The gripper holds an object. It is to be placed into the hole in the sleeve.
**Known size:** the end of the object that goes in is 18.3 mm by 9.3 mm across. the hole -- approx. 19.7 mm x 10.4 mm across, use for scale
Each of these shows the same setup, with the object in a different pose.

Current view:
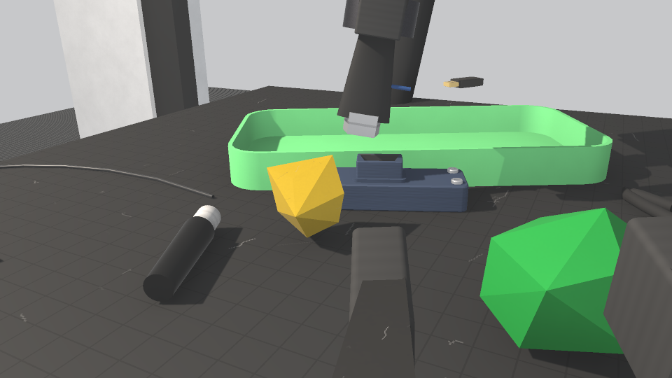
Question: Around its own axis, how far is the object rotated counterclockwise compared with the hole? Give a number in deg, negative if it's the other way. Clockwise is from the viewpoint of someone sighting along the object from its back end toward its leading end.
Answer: 2

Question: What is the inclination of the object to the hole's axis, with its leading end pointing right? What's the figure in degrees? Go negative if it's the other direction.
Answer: -9

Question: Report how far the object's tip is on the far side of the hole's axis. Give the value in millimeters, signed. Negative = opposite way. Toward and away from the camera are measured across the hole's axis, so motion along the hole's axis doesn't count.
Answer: 0.5

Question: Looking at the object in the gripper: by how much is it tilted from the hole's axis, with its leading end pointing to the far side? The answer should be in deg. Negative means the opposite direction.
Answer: -4
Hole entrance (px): x=379, y=157
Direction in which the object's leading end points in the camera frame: [-0.15, 0.94, 0.30]

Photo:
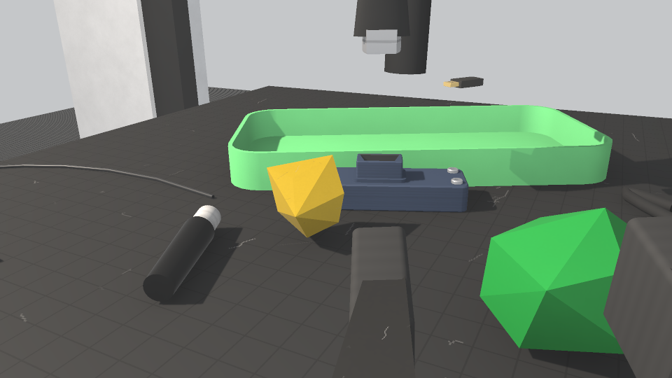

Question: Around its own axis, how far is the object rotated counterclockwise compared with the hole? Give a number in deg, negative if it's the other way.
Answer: 0

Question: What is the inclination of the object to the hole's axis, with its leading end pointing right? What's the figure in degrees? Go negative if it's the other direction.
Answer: 0

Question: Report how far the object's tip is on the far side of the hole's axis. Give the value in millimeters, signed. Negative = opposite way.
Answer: 0.0

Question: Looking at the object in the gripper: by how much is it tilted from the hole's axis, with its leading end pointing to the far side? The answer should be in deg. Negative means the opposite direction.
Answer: 0
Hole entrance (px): x=379, y=157
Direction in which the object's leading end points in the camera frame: [0.01, 0.93, 0.36]

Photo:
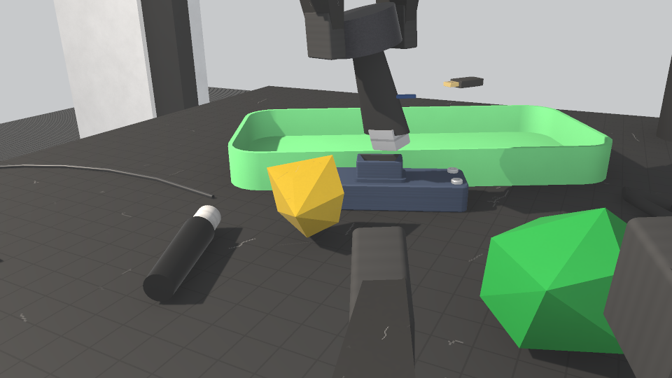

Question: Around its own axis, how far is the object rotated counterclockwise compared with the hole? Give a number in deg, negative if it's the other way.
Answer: -34

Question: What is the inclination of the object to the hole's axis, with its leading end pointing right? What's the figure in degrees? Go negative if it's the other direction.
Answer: 14

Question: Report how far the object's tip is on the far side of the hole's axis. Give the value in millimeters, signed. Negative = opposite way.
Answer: -5.0

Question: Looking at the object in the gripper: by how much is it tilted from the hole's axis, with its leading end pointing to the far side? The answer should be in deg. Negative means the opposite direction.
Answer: 7
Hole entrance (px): x=379, y=157
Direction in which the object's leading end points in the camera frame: [0.26, 0.87, 0.43]

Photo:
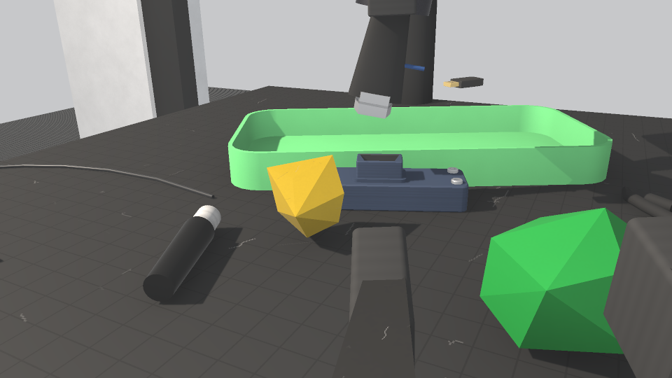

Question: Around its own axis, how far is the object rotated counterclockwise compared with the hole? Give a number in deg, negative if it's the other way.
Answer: 0

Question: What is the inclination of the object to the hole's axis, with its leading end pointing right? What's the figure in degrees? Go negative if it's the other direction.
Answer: -10

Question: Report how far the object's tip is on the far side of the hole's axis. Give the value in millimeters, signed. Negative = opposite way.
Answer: -1.1

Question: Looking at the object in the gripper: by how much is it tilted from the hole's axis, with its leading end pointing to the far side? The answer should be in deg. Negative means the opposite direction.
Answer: 1
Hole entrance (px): x=379, y=157
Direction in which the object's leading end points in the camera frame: [-0.16, 0.91, 0.37]

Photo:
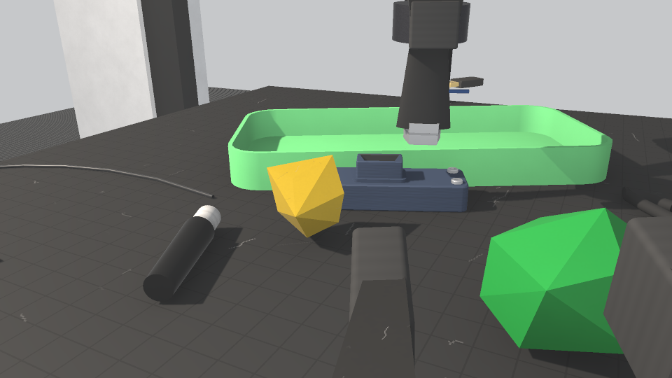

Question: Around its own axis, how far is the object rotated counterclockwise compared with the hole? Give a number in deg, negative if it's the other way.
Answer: 0

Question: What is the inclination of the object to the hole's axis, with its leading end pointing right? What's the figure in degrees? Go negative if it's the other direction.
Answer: -1

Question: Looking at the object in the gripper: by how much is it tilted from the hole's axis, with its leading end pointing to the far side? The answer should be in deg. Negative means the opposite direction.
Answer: 3
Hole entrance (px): x=379, y=157
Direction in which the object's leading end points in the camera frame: [0.00, 0.91, 0.41]

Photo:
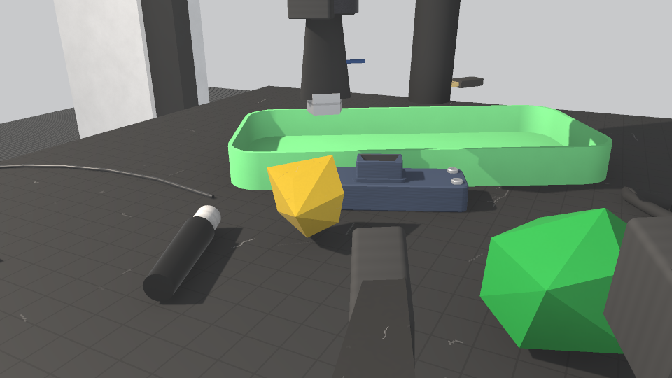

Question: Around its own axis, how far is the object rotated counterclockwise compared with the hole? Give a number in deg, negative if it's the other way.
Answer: 13

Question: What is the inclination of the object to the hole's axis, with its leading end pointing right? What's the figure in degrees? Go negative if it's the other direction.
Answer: 0

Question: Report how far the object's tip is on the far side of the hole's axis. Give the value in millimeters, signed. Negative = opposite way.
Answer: 13.4

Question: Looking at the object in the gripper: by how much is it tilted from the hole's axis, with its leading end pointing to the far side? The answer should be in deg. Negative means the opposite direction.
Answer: 0
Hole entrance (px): x=379, y=157
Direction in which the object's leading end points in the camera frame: [0.01, 0.93, 0.36]

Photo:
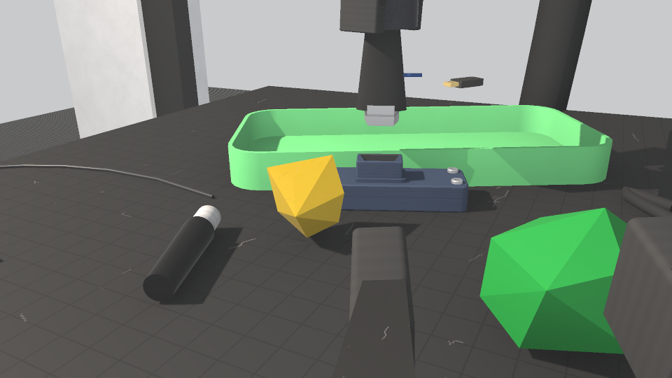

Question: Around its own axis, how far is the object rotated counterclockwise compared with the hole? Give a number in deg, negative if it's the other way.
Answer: -3

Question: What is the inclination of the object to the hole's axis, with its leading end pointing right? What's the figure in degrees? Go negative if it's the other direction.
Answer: 0

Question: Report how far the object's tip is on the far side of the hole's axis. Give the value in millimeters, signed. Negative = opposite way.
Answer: 17.9

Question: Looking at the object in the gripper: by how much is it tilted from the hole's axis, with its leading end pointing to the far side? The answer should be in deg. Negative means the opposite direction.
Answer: 3
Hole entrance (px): x=379, y=157
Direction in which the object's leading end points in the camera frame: [0.02, 0.92, 0.40]

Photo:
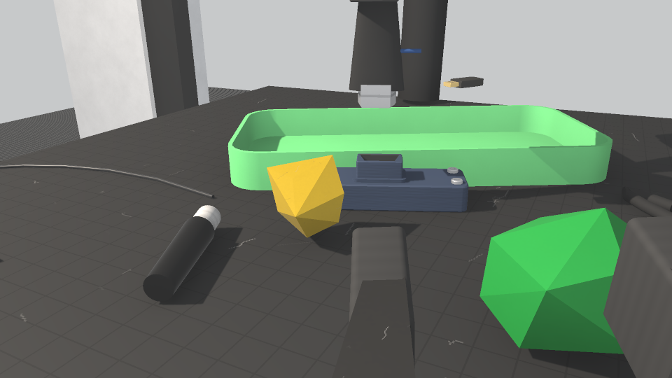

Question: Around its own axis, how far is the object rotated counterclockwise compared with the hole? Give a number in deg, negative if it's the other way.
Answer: -3

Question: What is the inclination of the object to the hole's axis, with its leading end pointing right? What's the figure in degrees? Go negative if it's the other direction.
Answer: 0

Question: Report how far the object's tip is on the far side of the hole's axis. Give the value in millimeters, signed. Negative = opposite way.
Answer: -4.4

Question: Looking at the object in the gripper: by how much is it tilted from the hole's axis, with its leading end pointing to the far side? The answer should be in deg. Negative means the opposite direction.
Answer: 0
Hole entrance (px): x=379, y=157
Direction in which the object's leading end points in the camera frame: [0.01, 0.93, 0.36]
